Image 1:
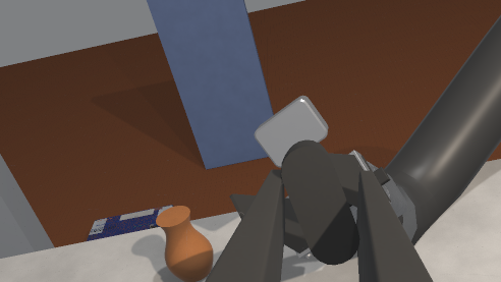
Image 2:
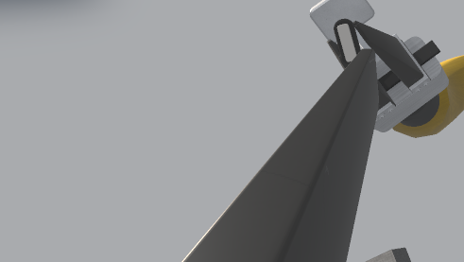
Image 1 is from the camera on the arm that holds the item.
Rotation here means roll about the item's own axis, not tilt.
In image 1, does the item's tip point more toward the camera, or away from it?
Away
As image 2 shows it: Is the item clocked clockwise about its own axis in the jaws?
Yes
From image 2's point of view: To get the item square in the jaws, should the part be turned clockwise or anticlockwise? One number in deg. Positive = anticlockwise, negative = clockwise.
22
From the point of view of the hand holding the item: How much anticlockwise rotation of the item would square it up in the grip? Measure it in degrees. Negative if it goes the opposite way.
-22
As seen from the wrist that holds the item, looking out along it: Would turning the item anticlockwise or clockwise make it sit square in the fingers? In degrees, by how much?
Clockwise, 22°
